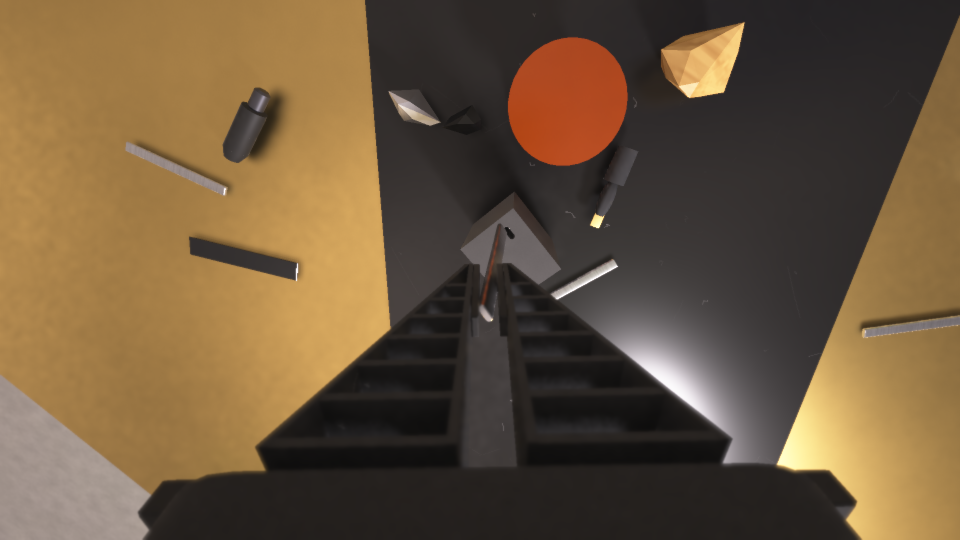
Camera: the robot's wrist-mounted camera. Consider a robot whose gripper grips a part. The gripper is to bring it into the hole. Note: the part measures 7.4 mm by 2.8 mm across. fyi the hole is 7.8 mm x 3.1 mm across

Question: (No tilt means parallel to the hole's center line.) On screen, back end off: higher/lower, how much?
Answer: Lower, 8°
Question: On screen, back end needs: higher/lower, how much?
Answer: Higher, 8°
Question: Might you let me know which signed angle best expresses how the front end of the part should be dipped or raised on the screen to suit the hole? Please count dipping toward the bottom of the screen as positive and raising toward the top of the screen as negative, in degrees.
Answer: +8°
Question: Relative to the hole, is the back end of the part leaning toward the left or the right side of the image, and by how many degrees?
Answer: Toward the left side, 2 degrees
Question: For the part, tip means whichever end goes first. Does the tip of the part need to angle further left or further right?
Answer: Further left
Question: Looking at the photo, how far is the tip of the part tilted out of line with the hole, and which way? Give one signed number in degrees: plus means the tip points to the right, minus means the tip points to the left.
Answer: 2°
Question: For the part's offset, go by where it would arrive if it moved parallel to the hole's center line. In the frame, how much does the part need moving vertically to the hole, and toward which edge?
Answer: 5 mm, toward the bottom edge
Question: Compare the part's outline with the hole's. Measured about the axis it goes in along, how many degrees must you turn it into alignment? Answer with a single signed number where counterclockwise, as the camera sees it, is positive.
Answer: +8 degrees
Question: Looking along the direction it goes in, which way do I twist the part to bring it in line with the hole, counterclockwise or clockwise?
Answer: Twist it 8° counterclockwise.
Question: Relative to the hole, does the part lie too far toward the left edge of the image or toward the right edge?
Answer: It lies too far toward the left edge.
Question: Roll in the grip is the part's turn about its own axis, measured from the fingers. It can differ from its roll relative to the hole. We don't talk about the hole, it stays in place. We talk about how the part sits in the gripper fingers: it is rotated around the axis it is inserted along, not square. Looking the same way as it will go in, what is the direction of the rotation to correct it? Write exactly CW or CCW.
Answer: CW
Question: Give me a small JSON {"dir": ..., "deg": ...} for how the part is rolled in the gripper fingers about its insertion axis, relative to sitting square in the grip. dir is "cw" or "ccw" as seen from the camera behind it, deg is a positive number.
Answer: {"dir": "ccw", "deg": 31}
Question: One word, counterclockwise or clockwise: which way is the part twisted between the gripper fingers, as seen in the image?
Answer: counterclockwise
